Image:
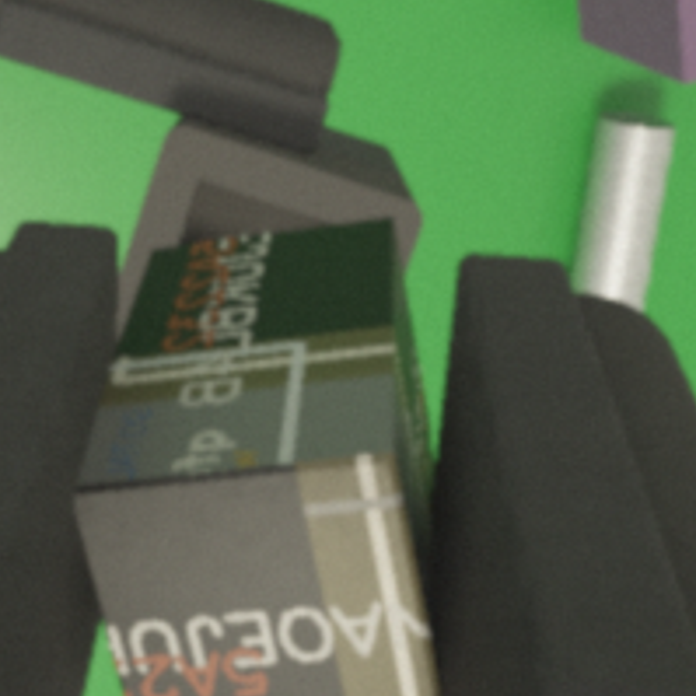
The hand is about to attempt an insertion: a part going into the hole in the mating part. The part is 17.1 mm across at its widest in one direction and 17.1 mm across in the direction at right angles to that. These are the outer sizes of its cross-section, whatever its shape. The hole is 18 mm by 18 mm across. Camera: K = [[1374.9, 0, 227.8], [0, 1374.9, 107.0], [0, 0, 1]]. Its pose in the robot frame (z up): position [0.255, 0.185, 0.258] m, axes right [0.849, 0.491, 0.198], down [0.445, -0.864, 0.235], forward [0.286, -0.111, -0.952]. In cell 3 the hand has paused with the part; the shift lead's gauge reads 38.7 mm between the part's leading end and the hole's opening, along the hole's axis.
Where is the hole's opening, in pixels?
(255, 291)

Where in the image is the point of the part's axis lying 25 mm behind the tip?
(263, 568)

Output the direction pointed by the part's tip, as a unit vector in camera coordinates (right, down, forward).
[0.11, -0.35, 0.93]

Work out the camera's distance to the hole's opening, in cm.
13.9 cm

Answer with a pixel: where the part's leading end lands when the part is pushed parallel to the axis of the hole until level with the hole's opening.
(294, 233)

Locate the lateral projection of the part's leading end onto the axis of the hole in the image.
(240, 416)

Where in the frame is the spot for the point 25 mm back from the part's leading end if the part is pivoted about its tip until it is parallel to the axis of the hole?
(293, 463)

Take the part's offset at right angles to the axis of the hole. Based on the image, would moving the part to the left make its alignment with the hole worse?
No

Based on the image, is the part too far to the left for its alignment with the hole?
No

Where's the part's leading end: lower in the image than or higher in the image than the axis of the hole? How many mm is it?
Higher, 5.9 mm

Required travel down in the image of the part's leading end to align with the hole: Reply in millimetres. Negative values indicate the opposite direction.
5.9

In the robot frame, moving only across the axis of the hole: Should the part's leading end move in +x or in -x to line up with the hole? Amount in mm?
-x, 0.5 mm

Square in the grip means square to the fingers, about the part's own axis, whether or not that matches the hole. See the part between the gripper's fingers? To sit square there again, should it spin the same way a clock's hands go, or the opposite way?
It should spin the same way as a clock's hands, by 14°.

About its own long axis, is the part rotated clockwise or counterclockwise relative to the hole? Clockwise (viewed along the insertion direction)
Counterclockwise

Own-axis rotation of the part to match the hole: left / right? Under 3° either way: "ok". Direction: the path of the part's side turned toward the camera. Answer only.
Right

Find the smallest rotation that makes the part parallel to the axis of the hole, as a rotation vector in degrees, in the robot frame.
[-14, -4, -4]

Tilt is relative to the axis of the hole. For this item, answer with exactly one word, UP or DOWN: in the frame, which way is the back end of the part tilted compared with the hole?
DOWN

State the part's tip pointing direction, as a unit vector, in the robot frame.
[0.21, 0.25, -0.95]
